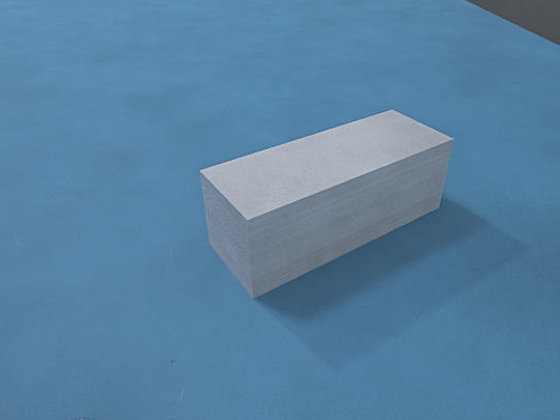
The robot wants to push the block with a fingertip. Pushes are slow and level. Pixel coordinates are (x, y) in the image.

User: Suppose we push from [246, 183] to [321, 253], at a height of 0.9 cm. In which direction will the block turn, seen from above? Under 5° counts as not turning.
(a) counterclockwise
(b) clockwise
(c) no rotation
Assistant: a
